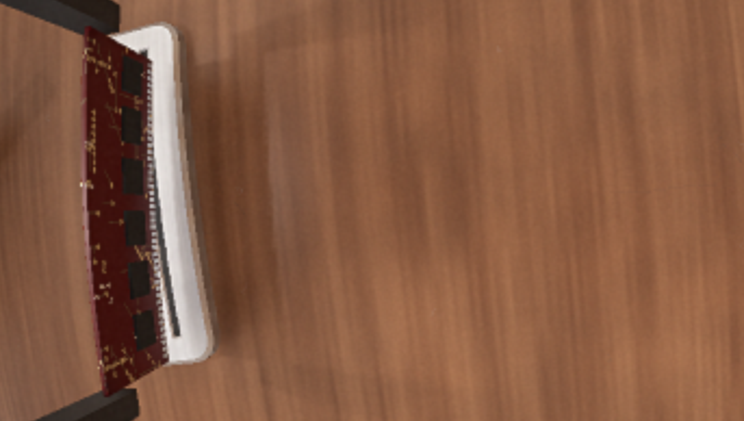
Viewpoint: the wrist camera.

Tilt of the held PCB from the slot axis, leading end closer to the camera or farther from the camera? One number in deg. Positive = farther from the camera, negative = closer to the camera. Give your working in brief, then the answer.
Leading end at (152, 210)
30 mm back along its center line: (107, 210)
If it were straight, that would be at (100, 214)
The difference has a component of 7.0 px closer to the camera
At about 3.06 px/mm, that's 7.0 / 3.06 = 2.3 mm
Its tail end leans asin(2.3 / 30) = 4° that way, so its leading end points farther from the camera
Answer: 4

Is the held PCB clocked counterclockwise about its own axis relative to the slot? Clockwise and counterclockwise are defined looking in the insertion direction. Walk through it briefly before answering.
Across its leading end, its midline runs from (150, 68) to (166, 353)
Matched to the slot, that would run from (142, 70) to (175, 353)
So it's rolled about 4° clockwise
Answer: no

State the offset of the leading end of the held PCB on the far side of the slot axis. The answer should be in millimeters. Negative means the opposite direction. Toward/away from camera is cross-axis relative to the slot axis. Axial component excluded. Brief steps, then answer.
Leading end at (152, 210), slot at (154, 192)
Gap along the axis ≈ 8.5 mm
Pushed straight in, it lands at (165, 209)
Its miss has a component of 11.0 px closer to the camera
Scale that way ≈ 2.7 px/mm
Offset = 11.0 / 2.7 = 4.1 mm
Answer: -4.1

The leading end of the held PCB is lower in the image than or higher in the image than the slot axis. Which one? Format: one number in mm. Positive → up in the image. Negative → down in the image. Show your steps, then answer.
Leading end at (152, 210), slot at (154, 192)
Gap along the axis ≈ 8.5 mm
Pushed straight in, it lands at (165, 209)
Its miss has a component of 17.6 px down in the image
Scale that way ≈ 3.24 px/mm
Offset = 17.6 / 3.24 = 5.4 mm
Answer: -5.4
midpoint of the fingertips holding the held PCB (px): (105, 210)
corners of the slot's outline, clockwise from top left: (140, 55), (146, 53), (179, 332), (172, 332)
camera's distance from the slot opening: 21.7 cm
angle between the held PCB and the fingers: 7 deg
